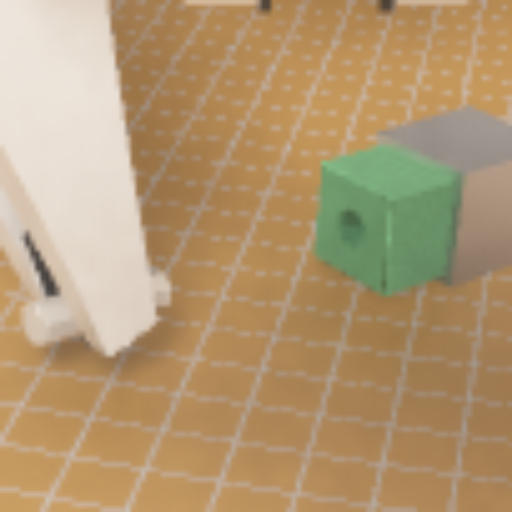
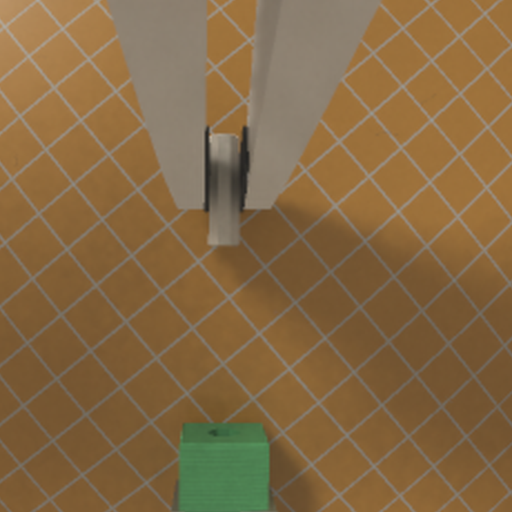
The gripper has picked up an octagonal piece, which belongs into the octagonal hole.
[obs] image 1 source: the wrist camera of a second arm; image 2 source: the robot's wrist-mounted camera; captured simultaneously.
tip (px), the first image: [160, 286]
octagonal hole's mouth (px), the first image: [351, 229]
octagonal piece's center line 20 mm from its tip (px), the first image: [54, 319]
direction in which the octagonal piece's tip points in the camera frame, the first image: [0.77, -0.15, 0.61]
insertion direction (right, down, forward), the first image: [0.77, -0.15, 0.62]
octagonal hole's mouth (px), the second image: [223, 432]
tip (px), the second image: [223, 245]
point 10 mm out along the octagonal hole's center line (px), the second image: [223, 388]
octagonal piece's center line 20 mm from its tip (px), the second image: [223, 154]
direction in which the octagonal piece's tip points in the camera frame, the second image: [0.00, 0.99, -0.11]
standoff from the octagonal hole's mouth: 41 mm
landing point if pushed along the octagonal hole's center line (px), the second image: [223, 433]
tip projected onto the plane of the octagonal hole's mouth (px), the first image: [351, 226]
